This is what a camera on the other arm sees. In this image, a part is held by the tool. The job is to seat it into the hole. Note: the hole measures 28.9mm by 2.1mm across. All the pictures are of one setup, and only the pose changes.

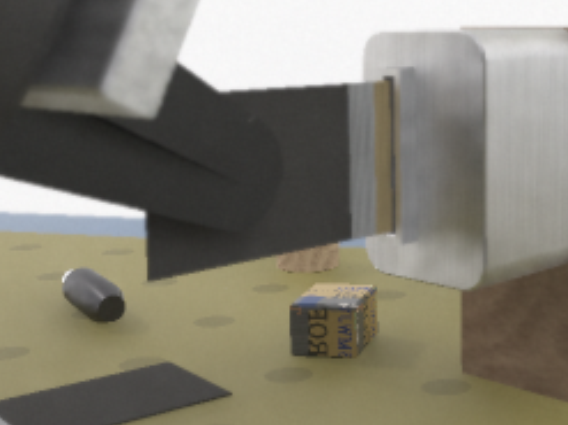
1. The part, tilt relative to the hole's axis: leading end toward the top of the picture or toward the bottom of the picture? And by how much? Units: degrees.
0°
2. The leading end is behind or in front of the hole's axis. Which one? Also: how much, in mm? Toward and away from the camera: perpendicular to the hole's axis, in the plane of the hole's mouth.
0.0 mm
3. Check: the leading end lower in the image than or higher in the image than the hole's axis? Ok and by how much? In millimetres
0.0 mm
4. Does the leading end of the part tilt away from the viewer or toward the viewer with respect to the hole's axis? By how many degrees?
0°
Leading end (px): (389, 156)
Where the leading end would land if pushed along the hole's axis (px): (389, 156)

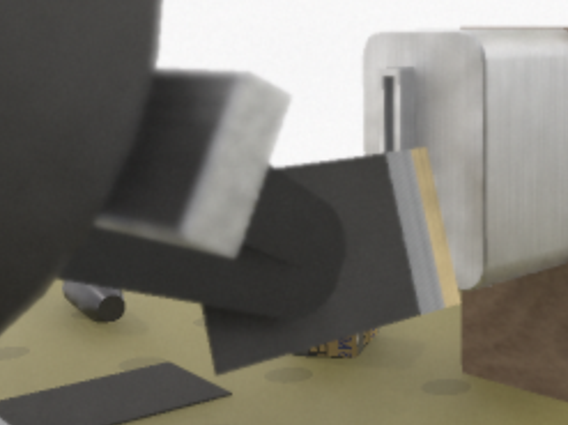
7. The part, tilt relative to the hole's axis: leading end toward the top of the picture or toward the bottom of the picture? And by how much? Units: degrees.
0°
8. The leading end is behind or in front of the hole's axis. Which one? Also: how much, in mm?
In front, 11.2 mm
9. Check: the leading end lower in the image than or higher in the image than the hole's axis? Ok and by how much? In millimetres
Lower, 13.7 mm
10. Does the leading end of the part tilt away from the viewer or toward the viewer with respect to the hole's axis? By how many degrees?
0°
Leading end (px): (441, 225)
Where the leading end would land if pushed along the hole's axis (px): (446, 224)

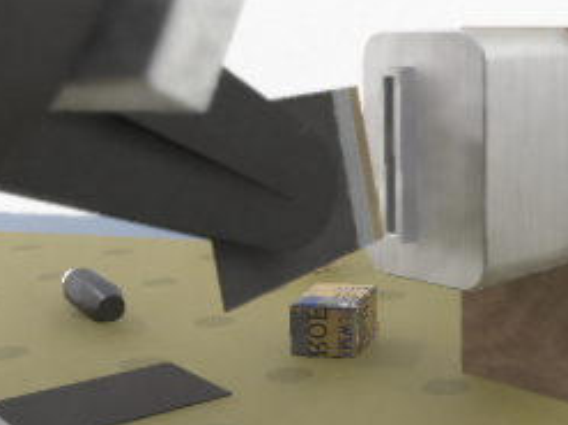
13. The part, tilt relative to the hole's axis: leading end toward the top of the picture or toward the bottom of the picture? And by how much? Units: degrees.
Up, 4°
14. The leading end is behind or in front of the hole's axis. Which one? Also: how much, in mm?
Behind, 0.1 mm
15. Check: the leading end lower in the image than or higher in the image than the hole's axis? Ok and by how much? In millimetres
Lower, 0.5 mm
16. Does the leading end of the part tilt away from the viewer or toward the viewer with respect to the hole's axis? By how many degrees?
Away, 21°
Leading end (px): (368, 162)
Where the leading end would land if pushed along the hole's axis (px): (389, 159)

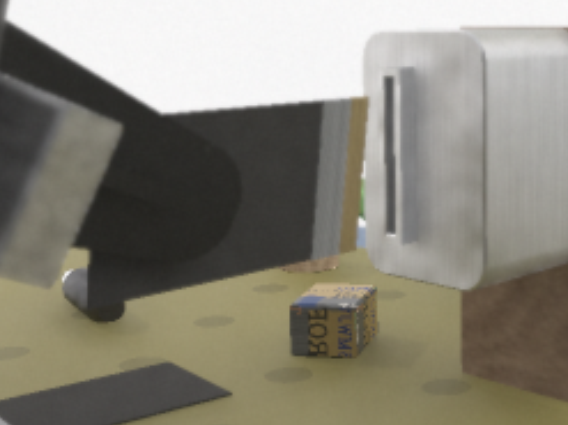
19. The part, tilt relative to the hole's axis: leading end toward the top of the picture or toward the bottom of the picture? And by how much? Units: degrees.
0°
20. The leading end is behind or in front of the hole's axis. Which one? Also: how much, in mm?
In front, 2.7 mm
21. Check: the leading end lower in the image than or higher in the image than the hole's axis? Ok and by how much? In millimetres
Lower, 2.4 mm
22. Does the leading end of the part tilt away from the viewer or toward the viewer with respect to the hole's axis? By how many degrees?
Toward, 1°
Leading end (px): (360, 174)
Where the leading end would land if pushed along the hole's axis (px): (401, 168)

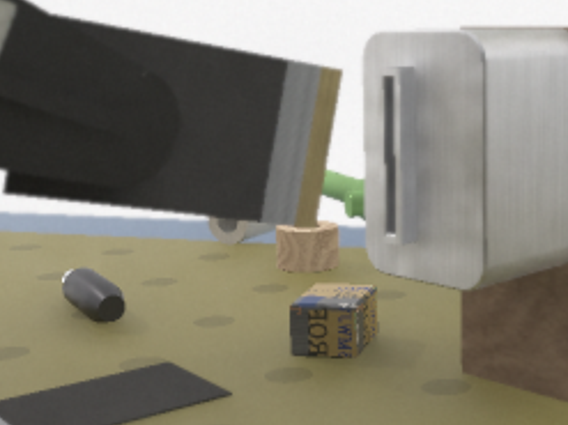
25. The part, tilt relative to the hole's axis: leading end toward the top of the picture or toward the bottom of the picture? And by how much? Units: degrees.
Down, 14°
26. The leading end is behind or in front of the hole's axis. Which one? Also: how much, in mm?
In front, 0.4 mm
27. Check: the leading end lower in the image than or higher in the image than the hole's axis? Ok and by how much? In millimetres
Higher, 2.7 mm
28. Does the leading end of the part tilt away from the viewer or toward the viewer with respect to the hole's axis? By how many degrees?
Toward, 17°
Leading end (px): (328, 149)
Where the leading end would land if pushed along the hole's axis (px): (389, 141)
